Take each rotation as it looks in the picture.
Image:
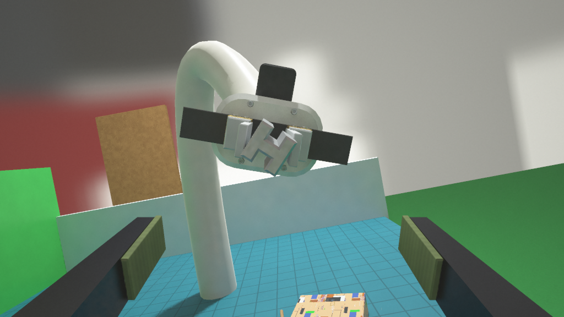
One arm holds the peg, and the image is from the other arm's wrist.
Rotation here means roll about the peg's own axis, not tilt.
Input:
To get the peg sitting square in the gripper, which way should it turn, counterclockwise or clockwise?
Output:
counterclockwise

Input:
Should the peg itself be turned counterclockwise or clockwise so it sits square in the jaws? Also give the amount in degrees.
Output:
23° counterclockwise
